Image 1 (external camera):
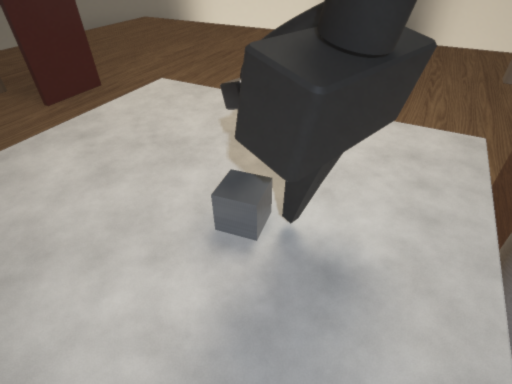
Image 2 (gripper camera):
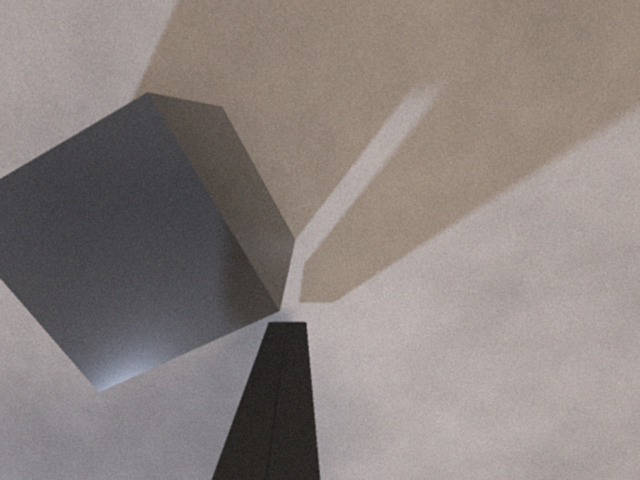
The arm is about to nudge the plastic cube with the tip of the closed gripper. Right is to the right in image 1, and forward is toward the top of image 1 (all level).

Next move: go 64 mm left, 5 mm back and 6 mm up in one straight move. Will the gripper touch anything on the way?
Yes.
